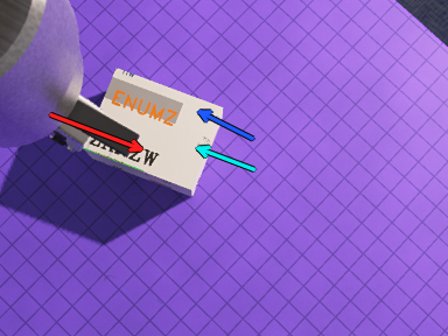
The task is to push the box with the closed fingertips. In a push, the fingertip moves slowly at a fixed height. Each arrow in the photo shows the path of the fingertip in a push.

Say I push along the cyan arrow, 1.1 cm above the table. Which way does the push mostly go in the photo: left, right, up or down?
left

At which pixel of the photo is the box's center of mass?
[155, 134]

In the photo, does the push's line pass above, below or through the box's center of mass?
Through it

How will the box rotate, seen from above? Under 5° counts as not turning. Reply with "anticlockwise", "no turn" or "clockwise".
no turn
